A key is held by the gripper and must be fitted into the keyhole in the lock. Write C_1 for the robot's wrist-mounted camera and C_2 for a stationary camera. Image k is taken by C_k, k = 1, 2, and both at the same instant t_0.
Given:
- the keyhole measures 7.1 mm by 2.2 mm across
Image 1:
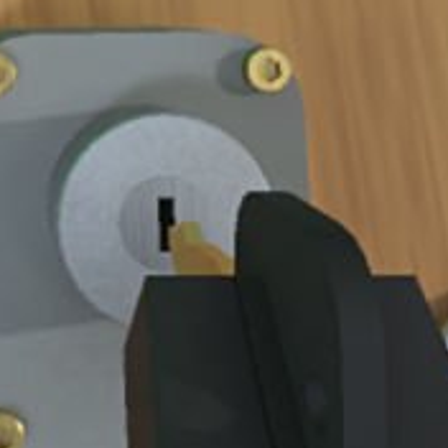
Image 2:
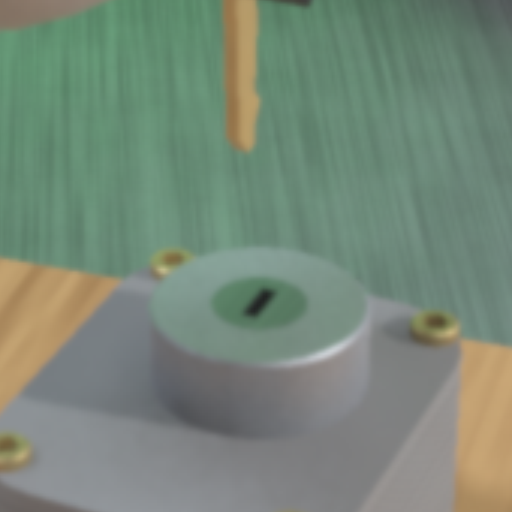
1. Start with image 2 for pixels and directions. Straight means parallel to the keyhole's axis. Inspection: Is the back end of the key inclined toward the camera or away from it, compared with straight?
The back end is inclined 2° toward the camera.
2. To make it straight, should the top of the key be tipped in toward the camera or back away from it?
It should be tipped 2 degrees back away from the camera.
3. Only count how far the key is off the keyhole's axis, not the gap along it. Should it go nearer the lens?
Yes
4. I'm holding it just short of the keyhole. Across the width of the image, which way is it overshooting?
To the left.
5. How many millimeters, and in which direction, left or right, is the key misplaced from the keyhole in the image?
2.0 mm, left
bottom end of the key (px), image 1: [177, 235]
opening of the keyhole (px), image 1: [166, 224]
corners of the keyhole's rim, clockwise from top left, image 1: [157, 197], [174, 196], [176, 251], [159, 251]
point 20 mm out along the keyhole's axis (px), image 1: [207, 260]
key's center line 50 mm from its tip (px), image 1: [360, 429]
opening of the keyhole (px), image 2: [259, 303]
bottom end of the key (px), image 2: [244, 146]
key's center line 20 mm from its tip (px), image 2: [241, 9]
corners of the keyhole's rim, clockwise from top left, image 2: [262, 288], [277, 291], [256, 318], [240, 314]
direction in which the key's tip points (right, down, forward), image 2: [0.06, 0.84, 0.54]
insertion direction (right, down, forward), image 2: [0.04, 0.86, 0.51]
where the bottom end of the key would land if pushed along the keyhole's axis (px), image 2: [244, 285]
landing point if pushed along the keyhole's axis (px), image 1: [139, 201]
